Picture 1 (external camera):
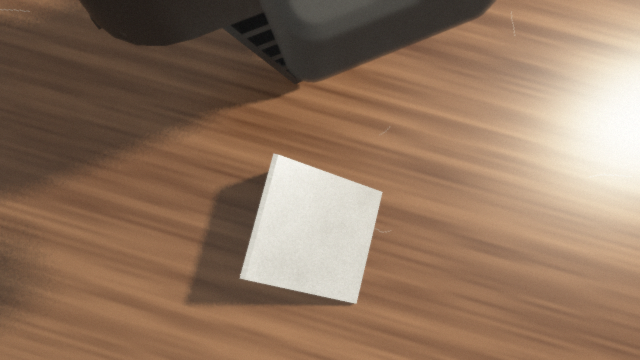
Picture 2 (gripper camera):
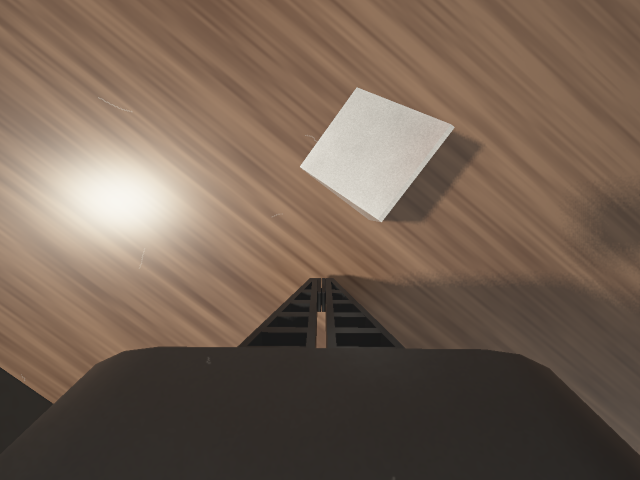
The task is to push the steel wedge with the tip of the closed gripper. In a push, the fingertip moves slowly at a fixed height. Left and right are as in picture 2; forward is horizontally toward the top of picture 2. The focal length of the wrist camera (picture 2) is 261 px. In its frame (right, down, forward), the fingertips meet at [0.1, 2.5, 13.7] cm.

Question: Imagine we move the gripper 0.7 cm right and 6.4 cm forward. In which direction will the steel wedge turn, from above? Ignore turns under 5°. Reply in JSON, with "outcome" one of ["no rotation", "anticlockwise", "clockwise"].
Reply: {"outcome": "clockwise"}

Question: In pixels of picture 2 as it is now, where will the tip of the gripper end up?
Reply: [336, 161]

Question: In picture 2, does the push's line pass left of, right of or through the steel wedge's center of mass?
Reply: Left of it

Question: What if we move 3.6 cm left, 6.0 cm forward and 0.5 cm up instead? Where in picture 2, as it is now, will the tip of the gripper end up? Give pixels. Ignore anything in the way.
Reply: [245, 168]

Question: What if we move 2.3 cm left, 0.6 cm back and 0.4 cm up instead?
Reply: [276, 301]
